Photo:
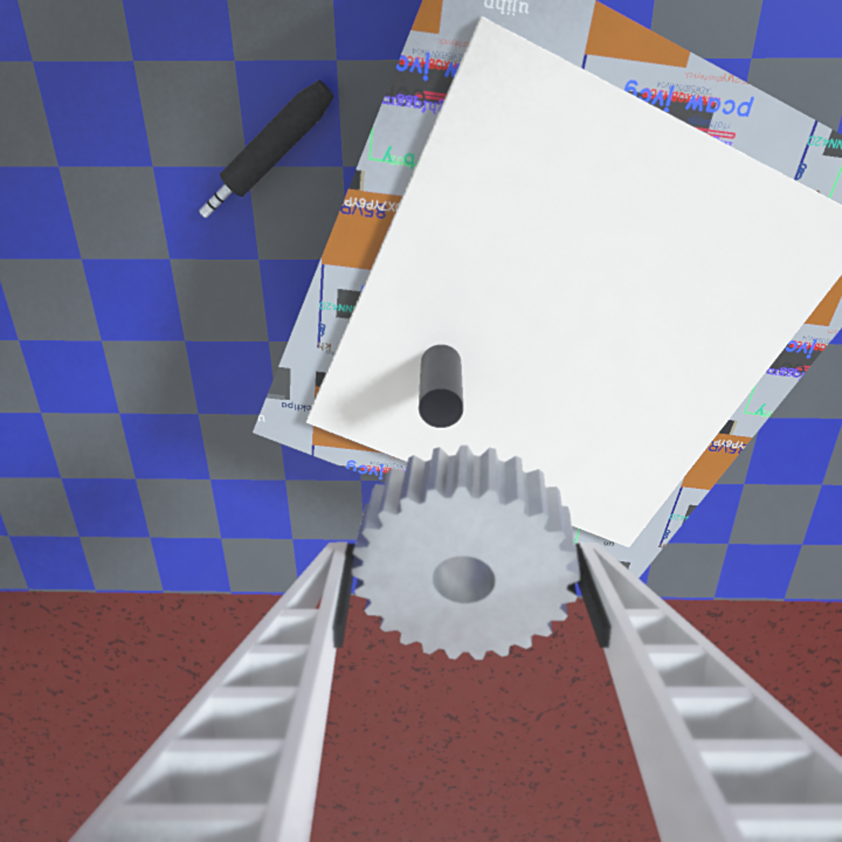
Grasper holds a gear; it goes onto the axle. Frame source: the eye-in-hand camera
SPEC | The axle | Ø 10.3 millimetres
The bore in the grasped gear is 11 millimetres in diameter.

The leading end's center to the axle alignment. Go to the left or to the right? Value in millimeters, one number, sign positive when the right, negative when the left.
-5

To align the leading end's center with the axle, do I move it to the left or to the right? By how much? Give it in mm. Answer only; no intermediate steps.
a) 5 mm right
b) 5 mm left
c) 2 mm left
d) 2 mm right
b

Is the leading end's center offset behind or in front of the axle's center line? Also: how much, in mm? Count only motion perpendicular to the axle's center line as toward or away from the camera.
7 mm behind

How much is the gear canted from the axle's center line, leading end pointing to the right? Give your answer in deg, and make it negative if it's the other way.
3.4

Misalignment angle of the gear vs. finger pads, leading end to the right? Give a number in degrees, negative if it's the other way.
4.8

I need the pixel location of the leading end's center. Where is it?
(466, 533)

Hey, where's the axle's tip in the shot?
(441, 408)

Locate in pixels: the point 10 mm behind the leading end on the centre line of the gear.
(464, 569)

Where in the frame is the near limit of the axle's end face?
(440, 388)

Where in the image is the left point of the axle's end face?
(418, 409)

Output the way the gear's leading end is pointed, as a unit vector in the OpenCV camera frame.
[0.08, -0.51, 0.86]

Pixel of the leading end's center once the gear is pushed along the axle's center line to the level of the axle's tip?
(461, 433)

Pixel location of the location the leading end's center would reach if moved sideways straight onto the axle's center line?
(440, 505)

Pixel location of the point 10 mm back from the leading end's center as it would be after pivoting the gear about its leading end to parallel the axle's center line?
(467, 569)
